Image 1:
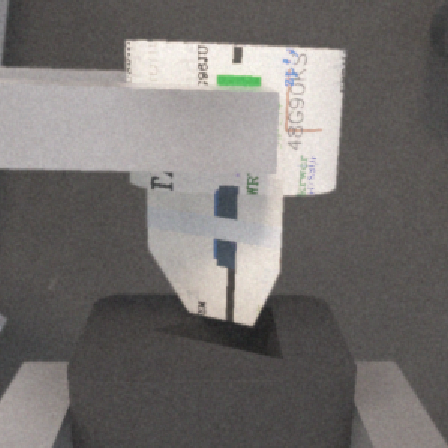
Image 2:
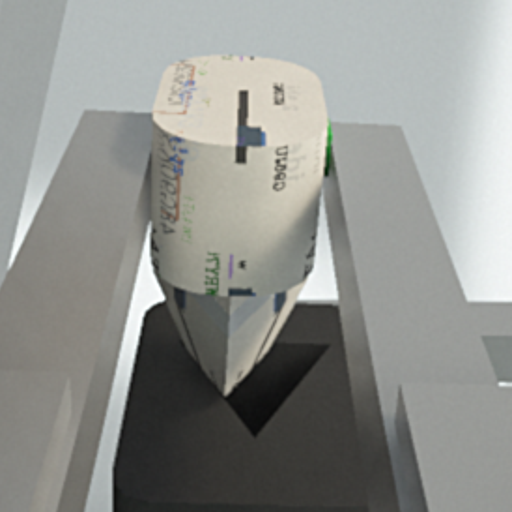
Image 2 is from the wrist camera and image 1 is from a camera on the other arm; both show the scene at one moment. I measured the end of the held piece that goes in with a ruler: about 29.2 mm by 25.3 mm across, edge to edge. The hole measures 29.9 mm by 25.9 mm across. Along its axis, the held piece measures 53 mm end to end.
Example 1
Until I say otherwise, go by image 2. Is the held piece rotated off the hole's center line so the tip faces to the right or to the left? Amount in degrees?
0°
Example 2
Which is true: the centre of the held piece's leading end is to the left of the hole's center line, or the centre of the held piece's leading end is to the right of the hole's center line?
Left
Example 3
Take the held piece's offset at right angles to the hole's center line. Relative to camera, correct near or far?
Far
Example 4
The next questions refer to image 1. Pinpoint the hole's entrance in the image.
(235, 329)
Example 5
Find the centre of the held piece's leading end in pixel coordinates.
(230, 312)
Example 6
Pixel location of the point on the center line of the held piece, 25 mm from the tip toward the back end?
(233, 194)
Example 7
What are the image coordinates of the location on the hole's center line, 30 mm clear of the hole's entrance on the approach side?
(237, 183)
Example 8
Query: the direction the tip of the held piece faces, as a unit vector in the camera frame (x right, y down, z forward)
[-0.04, 0.92, 0.38]
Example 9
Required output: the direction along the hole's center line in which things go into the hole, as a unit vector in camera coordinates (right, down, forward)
[-0.03, 0.93, 0.38]
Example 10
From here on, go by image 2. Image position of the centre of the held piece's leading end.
(226, 364)
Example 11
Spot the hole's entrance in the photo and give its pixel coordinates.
(255, 370)
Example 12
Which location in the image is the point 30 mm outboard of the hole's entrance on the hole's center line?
(264, 227)
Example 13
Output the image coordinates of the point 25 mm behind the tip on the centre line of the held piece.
(233, 244)
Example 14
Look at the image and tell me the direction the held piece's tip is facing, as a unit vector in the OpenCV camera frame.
[-0.08, 0.94, 0.34]
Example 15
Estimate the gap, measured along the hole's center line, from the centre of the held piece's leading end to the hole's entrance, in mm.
1.8
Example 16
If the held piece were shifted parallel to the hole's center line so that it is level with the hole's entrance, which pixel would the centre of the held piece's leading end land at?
(225, 373)
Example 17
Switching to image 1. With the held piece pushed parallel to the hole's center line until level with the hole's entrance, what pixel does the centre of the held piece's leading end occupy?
(230, 320)
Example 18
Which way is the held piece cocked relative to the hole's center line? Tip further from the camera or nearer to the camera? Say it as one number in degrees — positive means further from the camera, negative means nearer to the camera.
0
